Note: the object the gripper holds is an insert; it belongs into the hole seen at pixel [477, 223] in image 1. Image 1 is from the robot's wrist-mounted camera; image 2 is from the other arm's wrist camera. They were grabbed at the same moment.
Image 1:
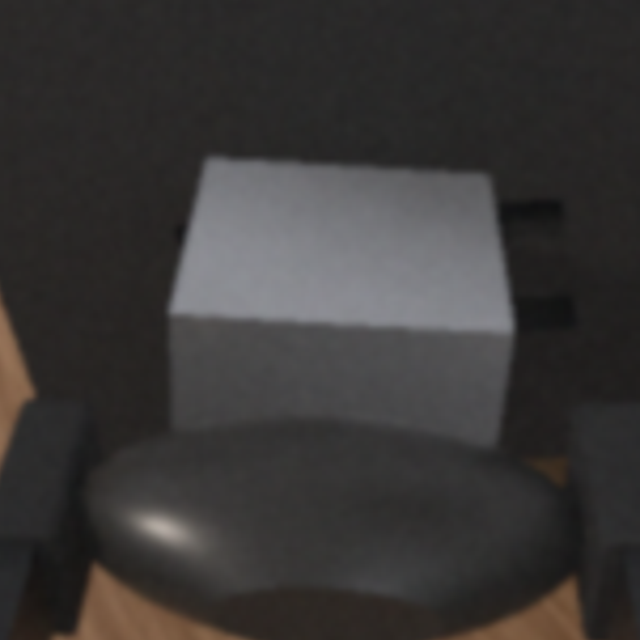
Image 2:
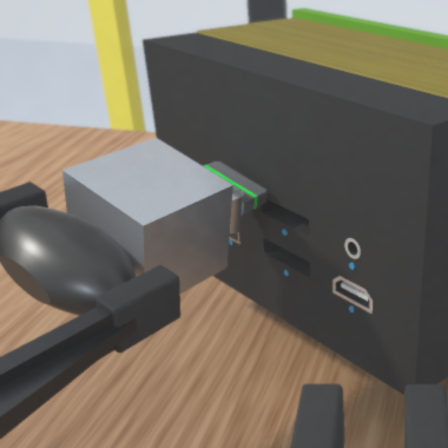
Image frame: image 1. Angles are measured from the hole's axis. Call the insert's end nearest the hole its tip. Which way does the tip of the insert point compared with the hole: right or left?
Left
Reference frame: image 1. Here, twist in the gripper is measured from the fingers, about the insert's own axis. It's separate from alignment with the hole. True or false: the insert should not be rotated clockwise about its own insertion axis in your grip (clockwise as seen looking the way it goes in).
True
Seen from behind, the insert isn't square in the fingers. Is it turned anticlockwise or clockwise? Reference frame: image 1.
clockwise
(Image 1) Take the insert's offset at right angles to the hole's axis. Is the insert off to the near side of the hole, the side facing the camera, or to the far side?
near
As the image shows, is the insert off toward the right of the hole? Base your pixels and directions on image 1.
No
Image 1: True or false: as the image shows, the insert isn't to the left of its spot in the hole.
False
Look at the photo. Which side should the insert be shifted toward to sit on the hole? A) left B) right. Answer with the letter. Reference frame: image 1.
B
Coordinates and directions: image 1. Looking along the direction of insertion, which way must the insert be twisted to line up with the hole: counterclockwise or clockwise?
counterclockwise
